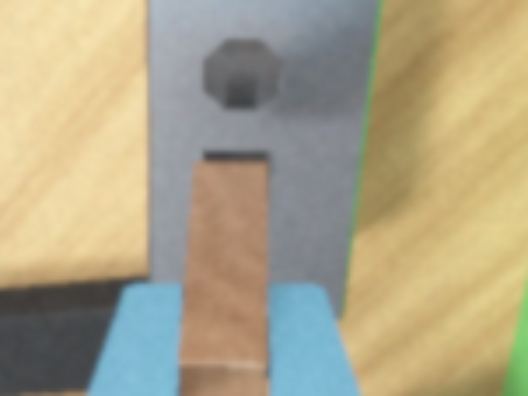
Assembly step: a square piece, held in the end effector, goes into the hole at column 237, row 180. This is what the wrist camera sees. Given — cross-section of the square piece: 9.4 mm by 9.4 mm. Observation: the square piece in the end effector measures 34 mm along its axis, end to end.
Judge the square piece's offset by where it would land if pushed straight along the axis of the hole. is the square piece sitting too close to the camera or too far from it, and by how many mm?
too close to the camera, 7.9 mm

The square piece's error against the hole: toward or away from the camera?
Toward

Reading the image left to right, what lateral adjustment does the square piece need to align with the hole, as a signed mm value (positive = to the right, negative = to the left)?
+1.0 mm

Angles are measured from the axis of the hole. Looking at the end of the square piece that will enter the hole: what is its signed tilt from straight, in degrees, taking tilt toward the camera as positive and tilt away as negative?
6°

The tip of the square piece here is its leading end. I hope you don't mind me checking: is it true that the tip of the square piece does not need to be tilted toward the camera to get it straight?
Yes

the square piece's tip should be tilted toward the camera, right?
no

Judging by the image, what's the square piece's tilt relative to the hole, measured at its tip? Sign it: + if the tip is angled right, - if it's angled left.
2°

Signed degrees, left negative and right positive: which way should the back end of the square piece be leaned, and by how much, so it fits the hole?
+2°

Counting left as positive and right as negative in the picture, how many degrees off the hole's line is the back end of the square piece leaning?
2°
